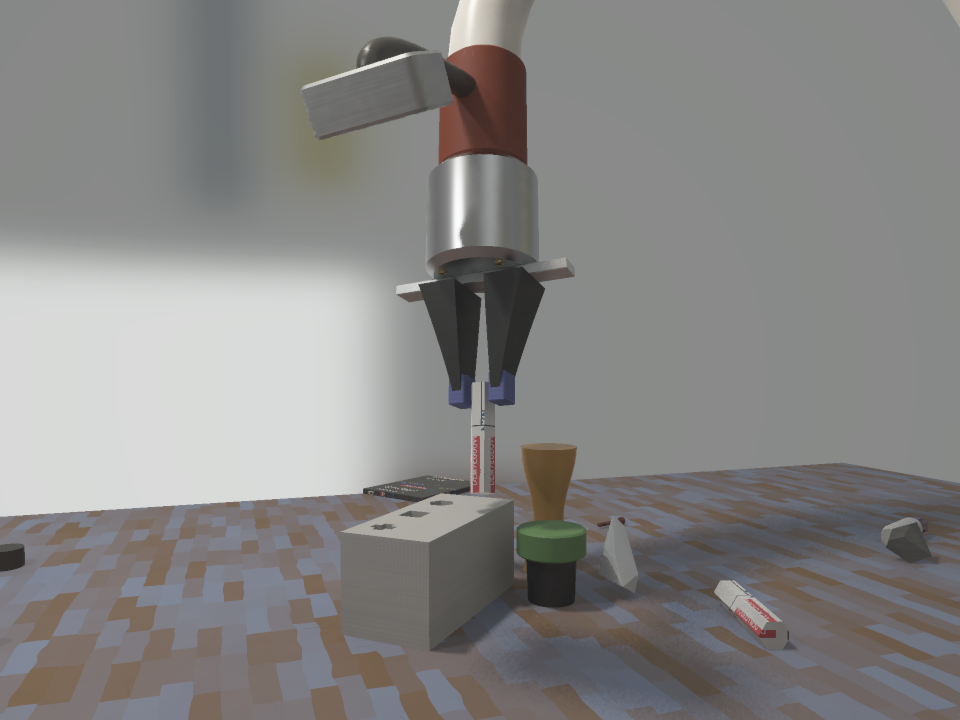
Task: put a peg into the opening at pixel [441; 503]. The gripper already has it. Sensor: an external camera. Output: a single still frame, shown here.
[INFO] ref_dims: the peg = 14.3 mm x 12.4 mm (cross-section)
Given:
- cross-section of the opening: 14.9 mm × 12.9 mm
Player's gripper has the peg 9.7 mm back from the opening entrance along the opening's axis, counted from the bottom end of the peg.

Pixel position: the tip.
x=482, y=493
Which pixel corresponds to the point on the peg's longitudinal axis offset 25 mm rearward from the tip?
x=482, y=446
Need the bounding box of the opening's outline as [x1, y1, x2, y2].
[429, 500, 453, 505]
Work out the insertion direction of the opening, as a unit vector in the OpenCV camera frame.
[0.00, 1.00, 0.02]
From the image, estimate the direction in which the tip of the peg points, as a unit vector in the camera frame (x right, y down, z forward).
[-0.01, 0.97, -0.24]
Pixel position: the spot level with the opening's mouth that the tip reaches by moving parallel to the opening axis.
x=482, y=511
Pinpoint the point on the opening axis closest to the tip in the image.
x=441, y=485
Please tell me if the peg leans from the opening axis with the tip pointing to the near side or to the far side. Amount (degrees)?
15 deg to the near side
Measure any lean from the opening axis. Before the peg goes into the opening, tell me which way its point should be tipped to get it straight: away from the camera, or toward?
Away
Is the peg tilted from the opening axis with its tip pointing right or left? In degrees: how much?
1 deg left
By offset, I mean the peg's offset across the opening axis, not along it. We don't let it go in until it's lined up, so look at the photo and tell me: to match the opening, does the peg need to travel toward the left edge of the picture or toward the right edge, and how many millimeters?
Toward the left edge, 22.2 mm
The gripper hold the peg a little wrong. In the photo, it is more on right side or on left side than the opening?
Right side
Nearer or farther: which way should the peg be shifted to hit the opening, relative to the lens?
Farther
